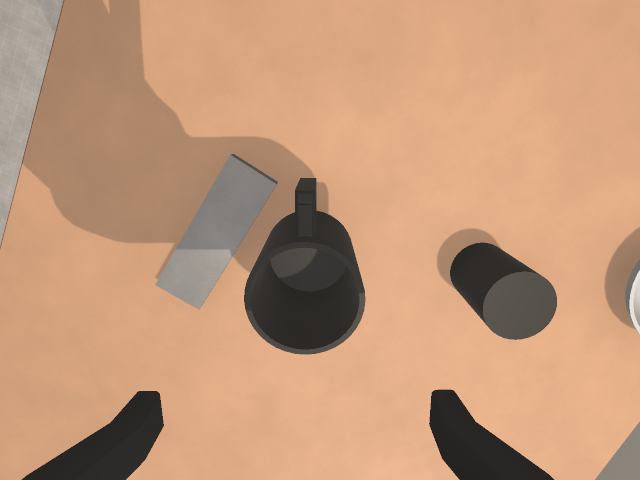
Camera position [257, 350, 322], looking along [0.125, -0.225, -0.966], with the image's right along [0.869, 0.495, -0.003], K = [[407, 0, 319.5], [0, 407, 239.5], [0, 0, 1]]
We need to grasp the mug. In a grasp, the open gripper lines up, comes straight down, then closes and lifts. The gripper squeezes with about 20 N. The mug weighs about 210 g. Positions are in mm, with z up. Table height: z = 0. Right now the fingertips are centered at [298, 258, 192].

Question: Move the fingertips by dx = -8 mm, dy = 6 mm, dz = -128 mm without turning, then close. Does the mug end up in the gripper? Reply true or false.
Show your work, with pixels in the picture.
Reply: Open fingertips: [227, 272] and [376, 272]
Their height above the table: 64 mm
Way in: clear.
The fingers overlap it by 34 mm from their tips.
Width at the pads: 70 mm
Once gripped, the pads press on it head-on.
Weight: about 210 g
Center of mass: [307, 261], 2 mm horizontally from the middle of where it's gripped
The pads can hold that.
Answer: true
